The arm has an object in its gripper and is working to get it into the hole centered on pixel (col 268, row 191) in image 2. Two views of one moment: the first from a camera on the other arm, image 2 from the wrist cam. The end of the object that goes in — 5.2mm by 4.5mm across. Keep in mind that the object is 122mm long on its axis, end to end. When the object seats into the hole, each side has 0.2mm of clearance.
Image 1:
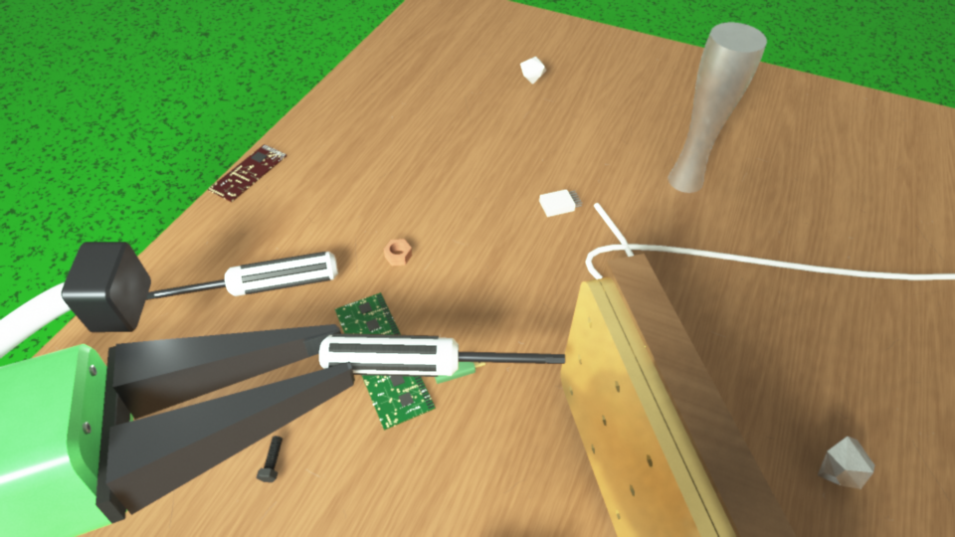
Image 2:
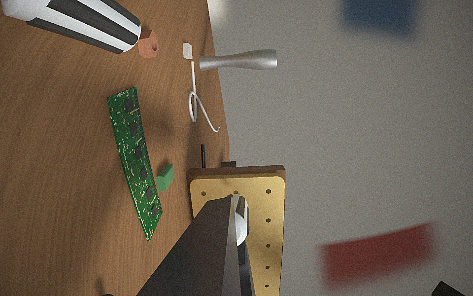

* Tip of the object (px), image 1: (565, 359)

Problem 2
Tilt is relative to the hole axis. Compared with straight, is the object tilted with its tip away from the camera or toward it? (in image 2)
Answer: It's tilted with its tip away from the camera.

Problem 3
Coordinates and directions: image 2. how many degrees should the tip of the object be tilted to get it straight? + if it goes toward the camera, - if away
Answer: +15°
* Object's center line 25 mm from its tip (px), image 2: (237, 199)

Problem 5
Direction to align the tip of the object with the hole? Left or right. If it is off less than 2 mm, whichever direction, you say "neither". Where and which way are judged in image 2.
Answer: Right

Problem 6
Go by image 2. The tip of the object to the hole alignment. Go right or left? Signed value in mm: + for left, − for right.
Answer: -30.6

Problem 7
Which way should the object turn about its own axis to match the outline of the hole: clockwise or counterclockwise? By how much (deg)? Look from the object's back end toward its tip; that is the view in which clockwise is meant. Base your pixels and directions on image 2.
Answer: Hard to tell from this view: probably between 20° clockwise and 13° counterclockwise. A closer look or another angle would help.
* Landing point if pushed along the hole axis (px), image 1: (580, 355)
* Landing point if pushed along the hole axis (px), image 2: (238, 192)
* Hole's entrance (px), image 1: (589, 322)
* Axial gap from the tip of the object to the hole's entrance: 8.0 mm
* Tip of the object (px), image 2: (238, 195)
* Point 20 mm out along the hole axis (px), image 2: (270, 199)
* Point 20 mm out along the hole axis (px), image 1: (548, 330)

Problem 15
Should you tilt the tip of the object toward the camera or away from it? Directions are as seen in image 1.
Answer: away

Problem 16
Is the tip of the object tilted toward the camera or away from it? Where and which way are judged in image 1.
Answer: toward
